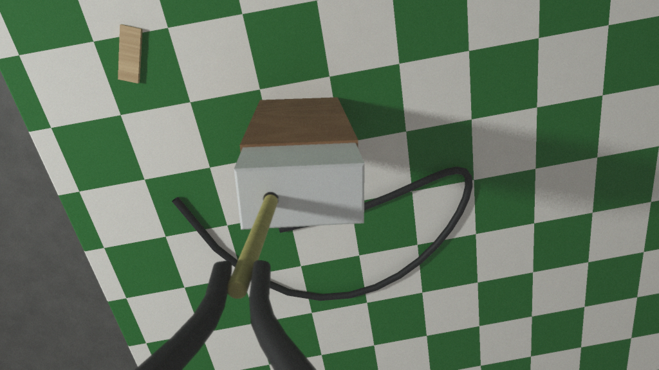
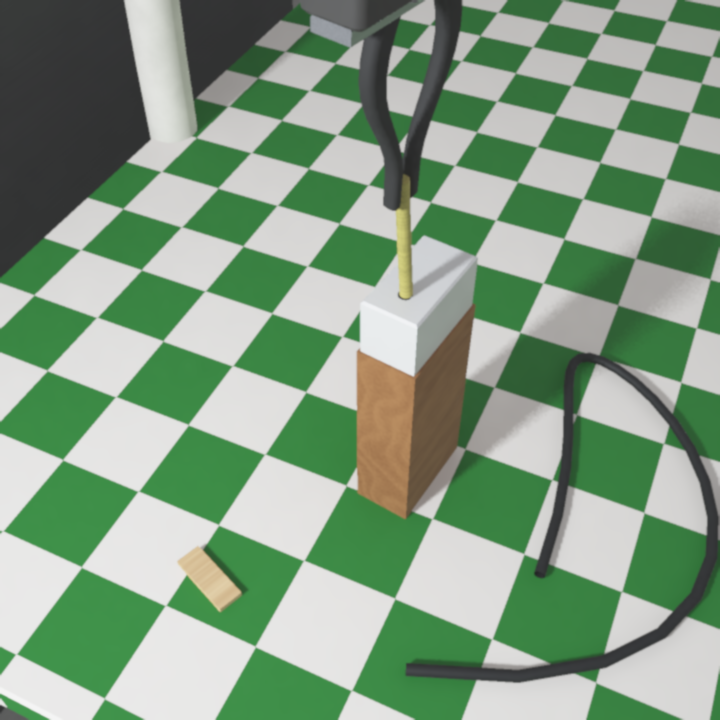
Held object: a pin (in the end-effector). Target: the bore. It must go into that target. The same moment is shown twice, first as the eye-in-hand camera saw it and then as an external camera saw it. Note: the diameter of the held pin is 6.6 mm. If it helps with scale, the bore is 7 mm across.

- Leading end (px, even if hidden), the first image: (271, 200)
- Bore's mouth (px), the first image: (270, 199)
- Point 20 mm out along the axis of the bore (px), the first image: (268, 218)
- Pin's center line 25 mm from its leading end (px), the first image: (262, 224)
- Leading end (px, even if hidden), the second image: (406, 294)
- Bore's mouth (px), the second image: (405, 294)
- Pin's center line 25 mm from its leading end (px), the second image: (404, 257)
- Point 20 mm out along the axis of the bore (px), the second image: (406, 263)
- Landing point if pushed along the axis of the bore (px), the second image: (406, 295)
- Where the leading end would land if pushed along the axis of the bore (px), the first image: (271, 200)
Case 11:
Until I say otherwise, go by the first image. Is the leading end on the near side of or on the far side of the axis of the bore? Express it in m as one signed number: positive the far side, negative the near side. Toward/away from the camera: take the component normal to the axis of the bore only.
0.0005
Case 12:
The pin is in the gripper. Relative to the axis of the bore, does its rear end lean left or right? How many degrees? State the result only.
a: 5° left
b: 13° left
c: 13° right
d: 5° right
a
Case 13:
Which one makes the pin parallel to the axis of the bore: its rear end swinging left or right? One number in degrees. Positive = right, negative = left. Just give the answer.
5
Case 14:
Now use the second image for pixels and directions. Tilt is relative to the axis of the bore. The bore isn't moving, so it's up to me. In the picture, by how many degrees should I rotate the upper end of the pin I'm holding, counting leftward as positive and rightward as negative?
-3°
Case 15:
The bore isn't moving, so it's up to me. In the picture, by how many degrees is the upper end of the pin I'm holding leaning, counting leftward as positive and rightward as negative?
3°
